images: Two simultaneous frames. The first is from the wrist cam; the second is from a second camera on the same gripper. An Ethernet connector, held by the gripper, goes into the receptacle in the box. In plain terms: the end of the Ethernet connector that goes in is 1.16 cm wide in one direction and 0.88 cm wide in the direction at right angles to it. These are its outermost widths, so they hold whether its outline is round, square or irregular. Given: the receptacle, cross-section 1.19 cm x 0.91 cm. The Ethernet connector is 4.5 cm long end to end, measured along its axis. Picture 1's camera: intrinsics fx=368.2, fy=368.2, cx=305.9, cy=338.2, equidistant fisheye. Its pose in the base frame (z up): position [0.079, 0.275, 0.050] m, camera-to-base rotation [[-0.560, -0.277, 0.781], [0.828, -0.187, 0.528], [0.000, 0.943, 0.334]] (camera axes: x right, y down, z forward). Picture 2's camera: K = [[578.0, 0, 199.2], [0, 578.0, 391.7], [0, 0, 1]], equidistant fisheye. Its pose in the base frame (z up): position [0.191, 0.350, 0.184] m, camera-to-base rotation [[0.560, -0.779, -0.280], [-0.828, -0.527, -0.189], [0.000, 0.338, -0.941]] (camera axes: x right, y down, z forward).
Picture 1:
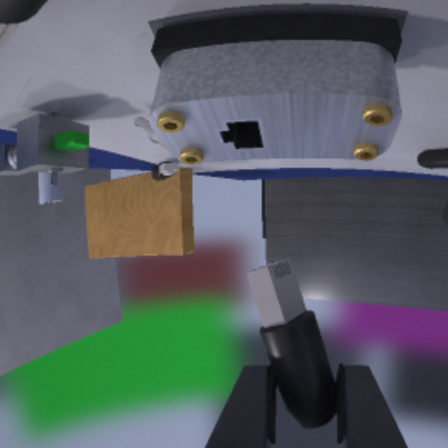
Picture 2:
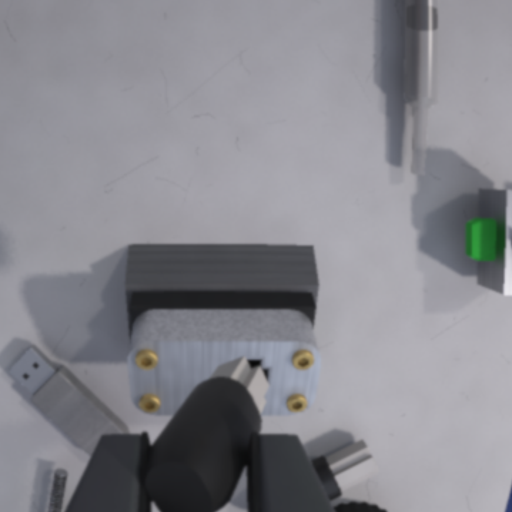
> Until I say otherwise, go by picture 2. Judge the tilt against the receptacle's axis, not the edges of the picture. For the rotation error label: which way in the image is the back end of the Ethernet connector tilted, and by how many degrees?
Left, 15°

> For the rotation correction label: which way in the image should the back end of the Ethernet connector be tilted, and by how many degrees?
Right, 15°

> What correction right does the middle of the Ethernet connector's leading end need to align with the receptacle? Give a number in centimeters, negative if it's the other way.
0.16

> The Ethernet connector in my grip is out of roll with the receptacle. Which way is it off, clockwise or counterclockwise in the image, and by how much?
Counterclockwise, by 30°.

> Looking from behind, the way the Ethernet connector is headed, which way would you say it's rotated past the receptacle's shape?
Counterclockwise.

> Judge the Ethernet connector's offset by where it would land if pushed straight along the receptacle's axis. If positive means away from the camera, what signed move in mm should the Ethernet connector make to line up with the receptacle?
+19.6 mm

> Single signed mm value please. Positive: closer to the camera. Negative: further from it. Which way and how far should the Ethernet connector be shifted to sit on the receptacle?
-19.6

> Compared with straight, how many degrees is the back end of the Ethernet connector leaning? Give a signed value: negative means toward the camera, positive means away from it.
-18°

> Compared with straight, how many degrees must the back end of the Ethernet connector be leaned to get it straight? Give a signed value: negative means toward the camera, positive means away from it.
+18°

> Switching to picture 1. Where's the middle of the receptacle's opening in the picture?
(245, 135)

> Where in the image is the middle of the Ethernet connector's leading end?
(268, 264)

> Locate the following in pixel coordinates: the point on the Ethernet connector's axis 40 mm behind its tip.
(313, 403)

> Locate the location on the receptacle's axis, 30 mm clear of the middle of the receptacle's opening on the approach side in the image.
(239, 261)

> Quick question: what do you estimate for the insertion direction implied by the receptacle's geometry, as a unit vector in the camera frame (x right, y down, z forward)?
[0.00, -1.00, 0.02]

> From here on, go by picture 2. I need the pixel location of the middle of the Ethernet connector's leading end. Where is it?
(242, 383)

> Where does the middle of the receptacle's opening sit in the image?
(248, 376)

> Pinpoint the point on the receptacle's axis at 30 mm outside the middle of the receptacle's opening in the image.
(256, 454)

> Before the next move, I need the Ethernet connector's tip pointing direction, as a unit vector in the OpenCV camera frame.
[0.29, -0.40, 0.87]

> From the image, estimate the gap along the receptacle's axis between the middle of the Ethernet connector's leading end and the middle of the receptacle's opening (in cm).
2.65 cm

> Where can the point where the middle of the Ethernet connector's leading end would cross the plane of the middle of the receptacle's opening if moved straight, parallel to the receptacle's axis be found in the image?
(236, 318)

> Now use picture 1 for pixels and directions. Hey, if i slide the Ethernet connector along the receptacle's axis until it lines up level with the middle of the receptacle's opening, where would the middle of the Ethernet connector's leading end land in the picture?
(271, 171)

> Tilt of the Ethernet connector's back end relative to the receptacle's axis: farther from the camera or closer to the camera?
farther

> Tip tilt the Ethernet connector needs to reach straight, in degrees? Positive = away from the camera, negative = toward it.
+13°

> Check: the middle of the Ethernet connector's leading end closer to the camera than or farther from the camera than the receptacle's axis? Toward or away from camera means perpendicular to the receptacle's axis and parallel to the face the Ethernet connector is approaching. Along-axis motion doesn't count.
farther

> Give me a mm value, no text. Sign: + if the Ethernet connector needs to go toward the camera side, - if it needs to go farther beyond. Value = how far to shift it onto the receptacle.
18.5
